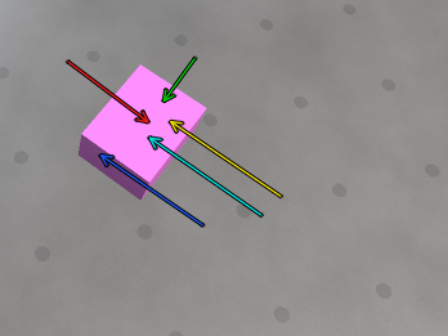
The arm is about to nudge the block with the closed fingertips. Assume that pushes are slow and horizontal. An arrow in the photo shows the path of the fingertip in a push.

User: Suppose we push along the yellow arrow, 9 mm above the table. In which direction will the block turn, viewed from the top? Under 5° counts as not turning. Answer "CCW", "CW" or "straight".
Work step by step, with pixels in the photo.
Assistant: The push goes from (280, 196) to (170, 121).
In the photo, it goes mostly left.
The center of mass is at (140, 132).
The push's line passes above the center of mass.
Pushing left, above the center of mass, turns it counterclockwise.
Answer: CCW
